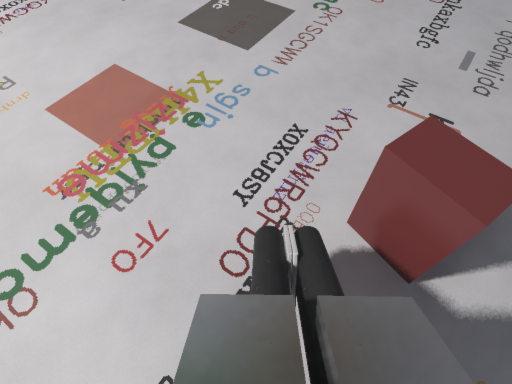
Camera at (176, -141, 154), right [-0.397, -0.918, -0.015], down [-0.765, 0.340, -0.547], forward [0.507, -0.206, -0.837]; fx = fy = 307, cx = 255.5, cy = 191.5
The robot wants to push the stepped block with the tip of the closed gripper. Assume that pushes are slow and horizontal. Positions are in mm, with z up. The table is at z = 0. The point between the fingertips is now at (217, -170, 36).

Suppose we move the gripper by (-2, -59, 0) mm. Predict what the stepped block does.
It slides along with almost no turn.

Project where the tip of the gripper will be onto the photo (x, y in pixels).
(408, 202)

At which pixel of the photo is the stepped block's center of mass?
(424, 204)
